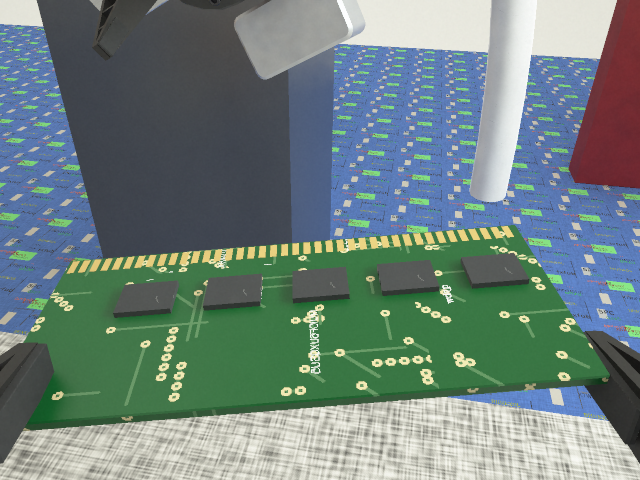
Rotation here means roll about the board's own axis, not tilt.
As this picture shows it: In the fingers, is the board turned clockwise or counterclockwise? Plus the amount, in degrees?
5° counterclockwise

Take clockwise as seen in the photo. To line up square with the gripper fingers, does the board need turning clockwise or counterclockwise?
clockwise

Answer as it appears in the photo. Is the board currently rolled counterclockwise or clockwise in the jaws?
counterclockwise
